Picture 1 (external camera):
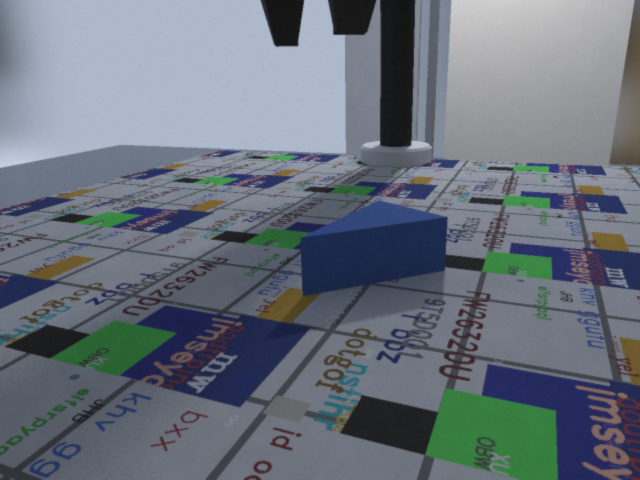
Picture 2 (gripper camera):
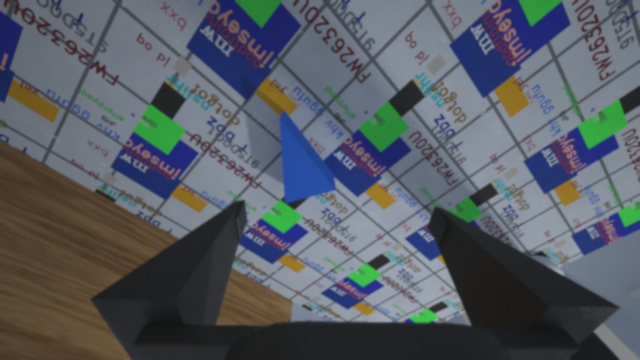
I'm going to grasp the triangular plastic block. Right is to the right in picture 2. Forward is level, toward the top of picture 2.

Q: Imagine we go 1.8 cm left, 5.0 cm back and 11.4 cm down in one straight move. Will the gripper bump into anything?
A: No.
